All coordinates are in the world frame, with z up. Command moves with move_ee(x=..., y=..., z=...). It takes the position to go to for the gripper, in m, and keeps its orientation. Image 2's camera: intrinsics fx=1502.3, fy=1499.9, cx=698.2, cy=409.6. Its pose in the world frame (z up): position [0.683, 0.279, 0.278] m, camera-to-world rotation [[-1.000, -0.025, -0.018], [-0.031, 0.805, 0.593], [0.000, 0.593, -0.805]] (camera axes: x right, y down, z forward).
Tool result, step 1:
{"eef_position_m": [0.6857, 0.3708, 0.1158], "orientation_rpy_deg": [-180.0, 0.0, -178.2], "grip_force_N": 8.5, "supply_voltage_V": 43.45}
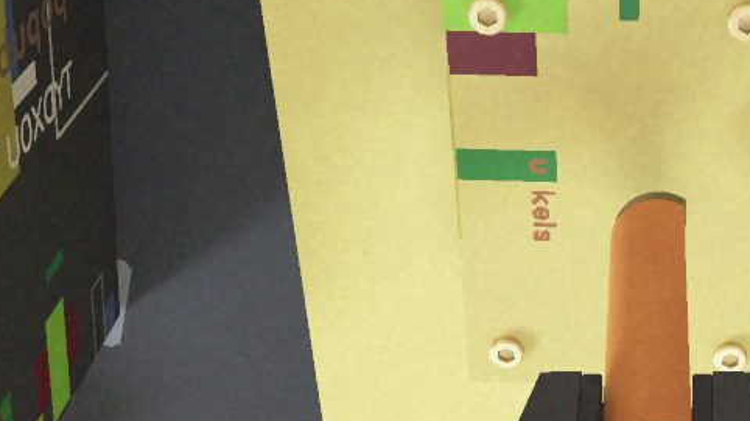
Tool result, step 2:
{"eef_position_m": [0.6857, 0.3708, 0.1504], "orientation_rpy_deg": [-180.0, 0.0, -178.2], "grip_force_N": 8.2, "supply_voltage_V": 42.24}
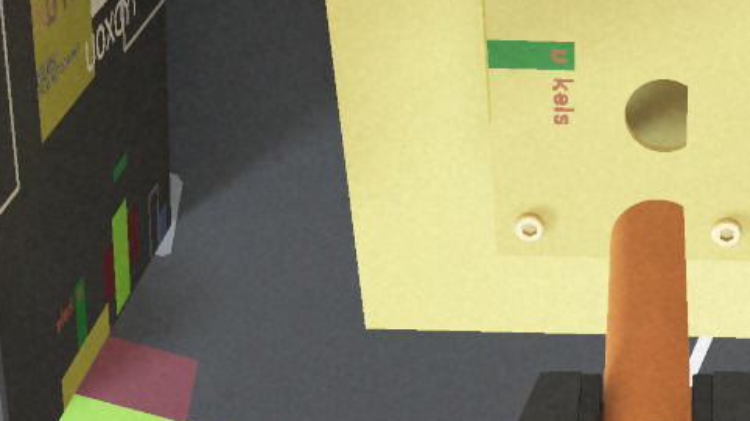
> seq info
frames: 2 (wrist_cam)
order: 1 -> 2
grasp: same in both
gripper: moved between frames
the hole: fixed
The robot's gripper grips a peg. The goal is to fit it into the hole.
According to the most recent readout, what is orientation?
[-180.0, 0.0, -178.2]
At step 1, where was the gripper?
[0.6857, 0.3708, 0.1158]
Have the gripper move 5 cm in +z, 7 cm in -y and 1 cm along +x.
move_ee(x=0.6957, y=0.3008, z=0.2004)
